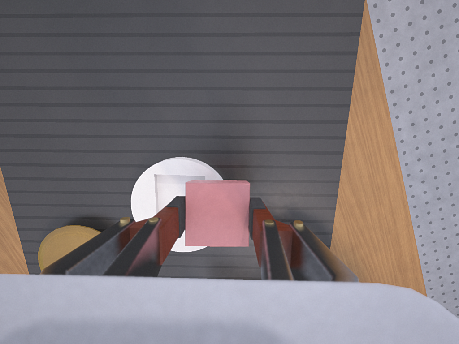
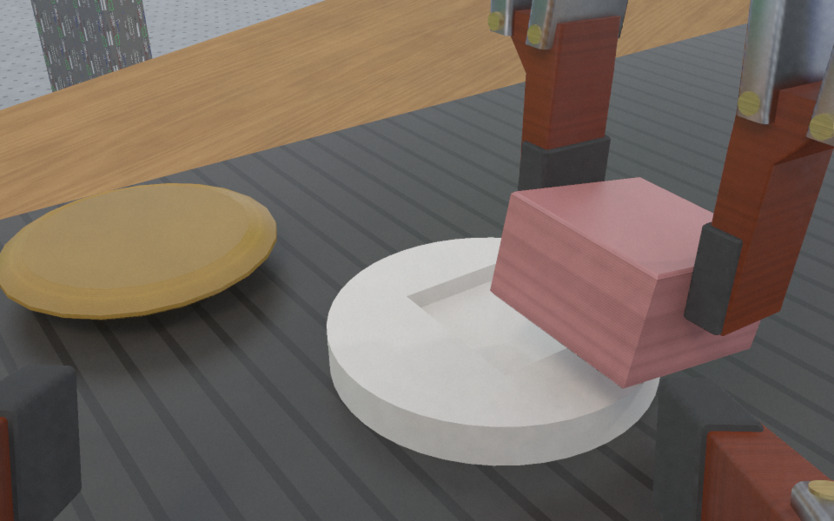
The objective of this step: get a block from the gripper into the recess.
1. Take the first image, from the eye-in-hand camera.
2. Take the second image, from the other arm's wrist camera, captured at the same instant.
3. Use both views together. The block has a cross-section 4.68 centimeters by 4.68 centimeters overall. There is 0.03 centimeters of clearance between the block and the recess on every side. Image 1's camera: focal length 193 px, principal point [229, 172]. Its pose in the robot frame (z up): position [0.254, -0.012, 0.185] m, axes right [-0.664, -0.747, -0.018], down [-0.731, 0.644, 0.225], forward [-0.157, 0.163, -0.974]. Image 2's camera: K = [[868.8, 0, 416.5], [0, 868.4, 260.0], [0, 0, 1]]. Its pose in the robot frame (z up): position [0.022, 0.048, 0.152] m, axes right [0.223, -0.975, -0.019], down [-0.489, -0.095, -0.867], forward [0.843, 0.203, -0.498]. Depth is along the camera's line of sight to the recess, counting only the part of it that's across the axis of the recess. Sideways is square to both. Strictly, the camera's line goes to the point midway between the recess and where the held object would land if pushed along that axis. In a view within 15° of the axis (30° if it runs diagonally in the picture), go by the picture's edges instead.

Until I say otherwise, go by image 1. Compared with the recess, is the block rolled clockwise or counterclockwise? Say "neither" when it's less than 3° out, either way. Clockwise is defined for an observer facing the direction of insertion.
neither

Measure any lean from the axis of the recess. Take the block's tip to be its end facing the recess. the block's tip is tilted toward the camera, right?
no

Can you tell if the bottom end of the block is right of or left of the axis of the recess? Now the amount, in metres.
0.0345 m right

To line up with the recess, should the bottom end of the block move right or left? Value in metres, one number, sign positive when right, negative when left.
-0.0345
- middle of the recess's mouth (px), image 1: [180, 199]
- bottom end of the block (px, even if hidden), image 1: [218, 206]
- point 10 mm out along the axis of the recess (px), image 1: [177, 203]
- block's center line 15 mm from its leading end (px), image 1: [218, 210]
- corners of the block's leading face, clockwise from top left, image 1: [192, 180], [245, 181], [244, 232], [192, 232]
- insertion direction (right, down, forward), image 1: [0.02, -0.23, 0.97]
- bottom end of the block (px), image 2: [617, 321]
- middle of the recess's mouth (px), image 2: [518, 306]
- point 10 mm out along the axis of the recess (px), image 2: [519, 277]
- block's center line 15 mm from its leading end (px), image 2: [632, 269]
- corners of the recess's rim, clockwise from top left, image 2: [406, 296], [528, 251], [635, 317], [505, 375]
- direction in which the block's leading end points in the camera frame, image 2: [-0.16, 0.89, 0.42]
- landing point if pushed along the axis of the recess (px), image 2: [611, 369]
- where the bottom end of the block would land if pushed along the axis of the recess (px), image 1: [219, 200]
